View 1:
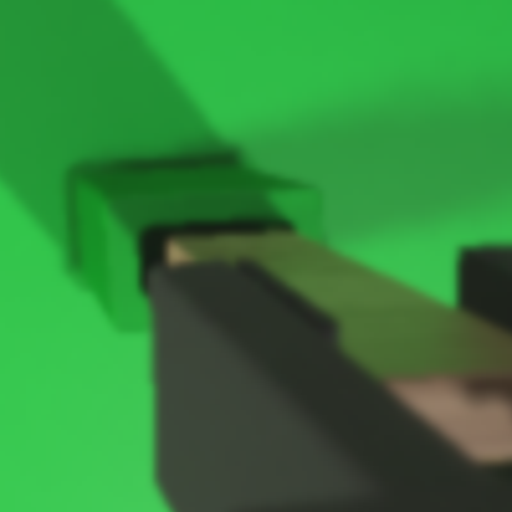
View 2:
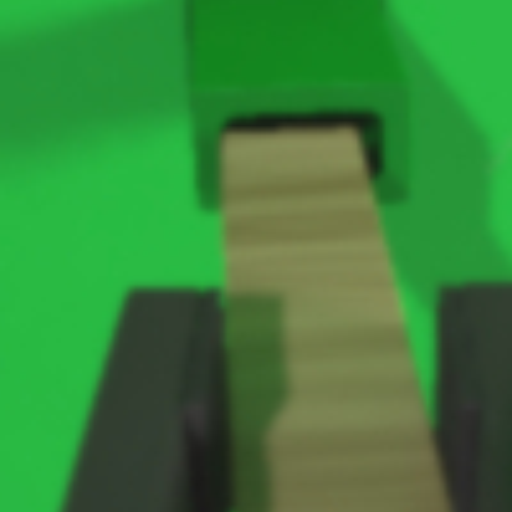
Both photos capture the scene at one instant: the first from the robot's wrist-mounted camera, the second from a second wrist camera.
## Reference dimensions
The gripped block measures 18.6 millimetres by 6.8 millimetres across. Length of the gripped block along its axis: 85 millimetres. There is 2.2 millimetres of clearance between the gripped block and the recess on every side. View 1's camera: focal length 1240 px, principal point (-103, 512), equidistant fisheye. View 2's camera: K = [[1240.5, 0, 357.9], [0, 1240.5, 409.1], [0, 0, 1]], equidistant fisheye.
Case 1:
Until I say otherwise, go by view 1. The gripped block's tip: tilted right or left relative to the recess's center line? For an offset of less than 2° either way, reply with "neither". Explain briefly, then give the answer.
Tip at (234, 259)
50 mm back along its center line: (336, 327)
If it were straight, that would be at (336, 327)
The difference has a component of 0.4 px right
At about 9.45 px/mm, that's 0.4 / 9.45 = 0.0 mm
Its tail end leans asin(0.0 / 50) = 0° that way
=> neither
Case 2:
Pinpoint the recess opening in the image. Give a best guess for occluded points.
(218, 259)
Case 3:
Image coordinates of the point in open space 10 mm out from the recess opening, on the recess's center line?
(233, 269)
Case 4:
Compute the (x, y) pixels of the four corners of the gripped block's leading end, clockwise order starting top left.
(171, 242), (295, 235), (296, 277), (173, 284)
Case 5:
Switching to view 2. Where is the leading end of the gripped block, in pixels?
(289, 152)
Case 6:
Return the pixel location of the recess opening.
(303, 148)
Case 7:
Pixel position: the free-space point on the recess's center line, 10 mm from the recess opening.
(308, 178)
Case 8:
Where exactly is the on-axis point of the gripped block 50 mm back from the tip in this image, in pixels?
(315, 347)
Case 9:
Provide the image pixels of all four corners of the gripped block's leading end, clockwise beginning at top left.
(225, 136), (352, 130), (352, 168), (227, 174)
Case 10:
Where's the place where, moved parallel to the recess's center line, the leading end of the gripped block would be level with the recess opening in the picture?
(288, 149)
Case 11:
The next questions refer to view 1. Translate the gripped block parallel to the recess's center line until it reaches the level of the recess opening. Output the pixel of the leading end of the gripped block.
(233, 258)
